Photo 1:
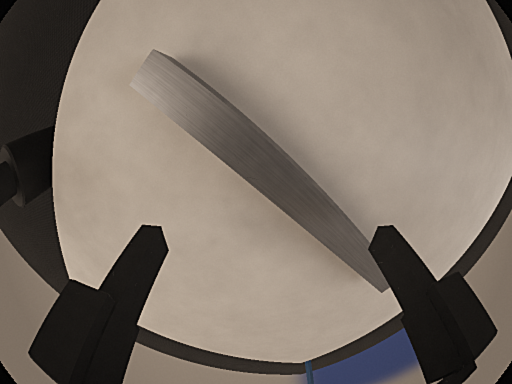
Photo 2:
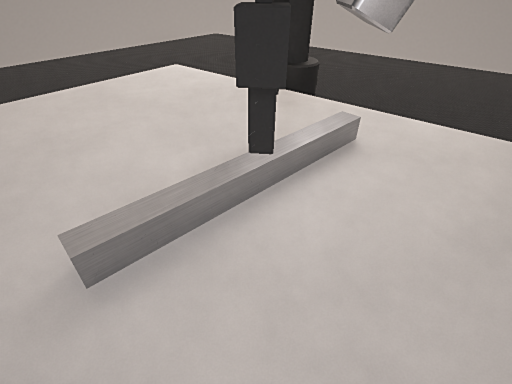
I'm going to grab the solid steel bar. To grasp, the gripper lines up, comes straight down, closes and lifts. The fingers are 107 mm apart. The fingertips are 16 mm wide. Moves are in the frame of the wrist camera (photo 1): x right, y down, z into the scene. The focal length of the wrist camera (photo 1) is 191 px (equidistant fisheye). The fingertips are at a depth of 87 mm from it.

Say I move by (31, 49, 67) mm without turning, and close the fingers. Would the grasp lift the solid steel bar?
No

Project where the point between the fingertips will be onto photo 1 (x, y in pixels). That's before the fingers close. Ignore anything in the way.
(301, 274)
